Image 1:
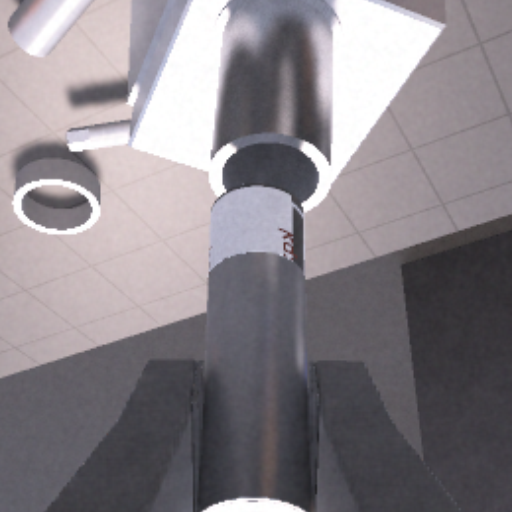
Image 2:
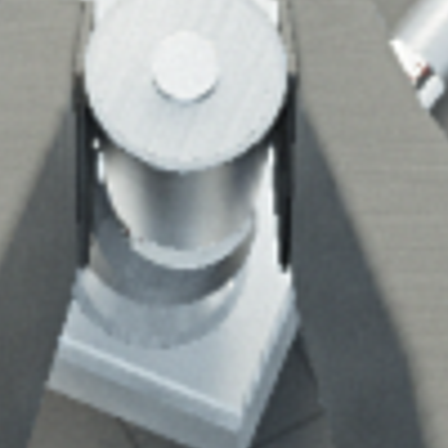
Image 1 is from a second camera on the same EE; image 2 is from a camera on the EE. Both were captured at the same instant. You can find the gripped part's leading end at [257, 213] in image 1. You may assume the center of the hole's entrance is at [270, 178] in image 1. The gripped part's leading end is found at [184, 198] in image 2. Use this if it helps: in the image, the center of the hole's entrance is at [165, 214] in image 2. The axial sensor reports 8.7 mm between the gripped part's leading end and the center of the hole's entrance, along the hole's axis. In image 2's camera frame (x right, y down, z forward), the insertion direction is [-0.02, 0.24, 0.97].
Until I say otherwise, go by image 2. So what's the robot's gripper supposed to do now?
Swing the gripped part's back end 2.4 degrees right, pivoting on its tip. Move the gripped part 2.1 mm left and 0.6 mm down in the image. Then push it straight in.
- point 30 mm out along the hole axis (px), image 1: [263, 301]
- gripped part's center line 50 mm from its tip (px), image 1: [255, 440]
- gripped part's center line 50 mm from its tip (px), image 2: [185, 108]
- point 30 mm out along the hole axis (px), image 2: [173, 171]
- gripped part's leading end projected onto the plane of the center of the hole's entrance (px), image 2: [181, 210]
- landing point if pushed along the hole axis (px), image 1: [259, 180]
